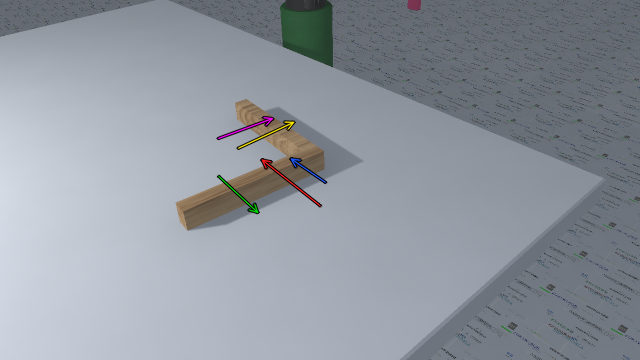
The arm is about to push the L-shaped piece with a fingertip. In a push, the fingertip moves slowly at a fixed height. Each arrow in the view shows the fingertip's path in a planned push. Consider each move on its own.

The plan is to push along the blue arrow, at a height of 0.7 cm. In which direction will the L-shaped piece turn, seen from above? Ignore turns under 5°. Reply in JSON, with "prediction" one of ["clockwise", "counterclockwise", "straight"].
{"prediction": "counterclockwise"}

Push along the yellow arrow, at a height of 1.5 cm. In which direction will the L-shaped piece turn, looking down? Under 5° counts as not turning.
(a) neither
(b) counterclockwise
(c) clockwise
c

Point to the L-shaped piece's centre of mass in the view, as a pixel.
(264, 157)

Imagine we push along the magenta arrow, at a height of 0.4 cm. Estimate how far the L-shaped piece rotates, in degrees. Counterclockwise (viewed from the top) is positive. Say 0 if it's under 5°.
-19
